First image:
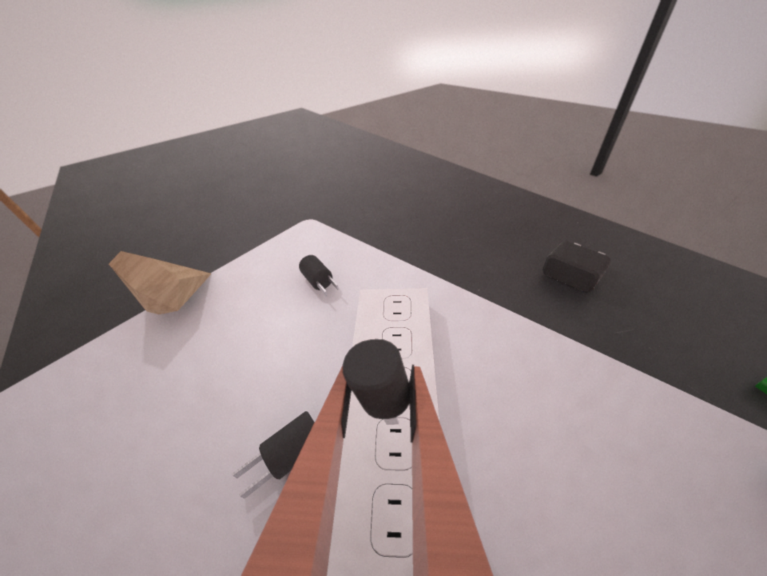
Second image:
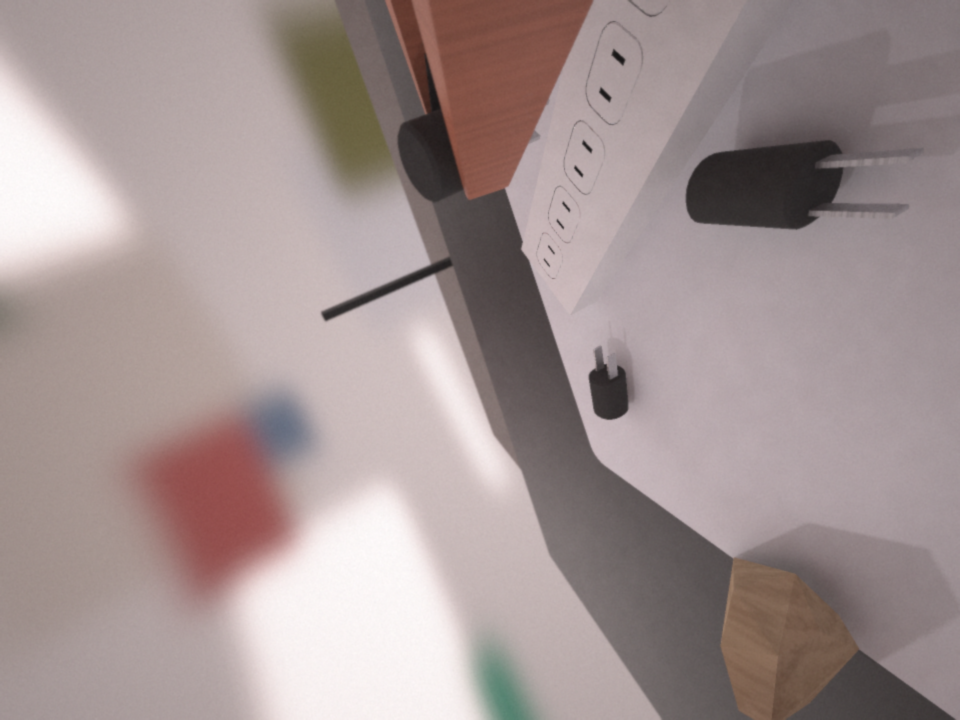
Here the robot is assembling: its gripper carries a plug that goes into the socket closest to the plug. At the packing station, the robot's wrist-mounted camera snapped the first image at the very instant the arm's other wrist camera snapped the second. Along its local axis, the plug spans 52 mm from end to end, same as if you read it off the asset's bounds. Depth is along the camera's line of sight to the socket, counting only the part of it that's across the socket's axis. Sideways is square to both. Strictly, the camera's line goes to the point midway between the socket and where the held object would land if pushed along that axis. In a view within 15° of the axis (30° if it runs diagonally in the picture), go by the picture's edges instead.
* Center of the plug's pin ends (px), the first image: (393, 410)
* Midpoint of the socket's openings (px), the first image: (395, 442)
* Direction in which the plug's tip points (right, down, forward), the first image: [0.20, 0.68, 0.71]
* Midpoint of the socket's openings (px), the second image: (611, 76)
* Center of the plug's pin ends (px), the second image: (539, 115)
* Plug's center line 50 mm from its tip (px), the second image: (420, 164)
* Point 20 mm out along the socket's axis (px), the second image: (566, 92)
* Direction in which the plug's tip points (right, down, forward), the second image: [0.80, -0.51, 0.31]
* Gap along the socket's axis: 30 mm
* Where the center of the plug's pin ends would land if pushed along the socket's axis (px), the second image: (606, 91)
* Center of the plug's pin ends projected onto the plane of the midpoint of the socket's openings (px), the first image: (395, 432)
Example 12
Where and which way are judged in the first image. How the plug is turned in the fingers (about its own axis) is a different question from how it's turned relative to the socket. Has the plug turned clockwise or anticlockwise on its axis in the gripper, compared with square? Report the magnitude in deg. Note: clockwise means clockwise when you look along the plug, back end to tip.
Anticlockwise, 0.7°
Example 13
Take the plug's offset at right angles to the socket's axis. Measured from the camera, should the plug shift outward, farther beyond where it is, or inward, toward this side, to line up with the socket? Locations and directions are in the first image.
Inward
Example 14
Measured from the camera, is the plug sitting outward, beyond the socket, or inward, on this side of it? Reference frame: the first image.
Outward
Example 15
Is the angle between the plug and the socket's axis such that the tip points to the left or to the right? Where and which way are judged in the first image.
Right
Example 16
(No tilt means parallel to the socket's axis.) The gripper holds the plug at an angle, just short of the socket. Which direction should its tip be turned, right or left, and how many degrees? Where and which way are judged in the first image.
Left, 7.1 degrees
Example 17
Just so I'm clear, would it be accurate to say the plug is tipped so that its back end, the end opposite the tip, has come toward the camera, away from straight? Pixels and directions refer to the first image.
Yes
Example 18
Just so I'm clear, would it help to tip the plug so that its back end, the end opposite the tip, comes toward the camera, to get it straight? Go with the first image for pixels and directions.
No
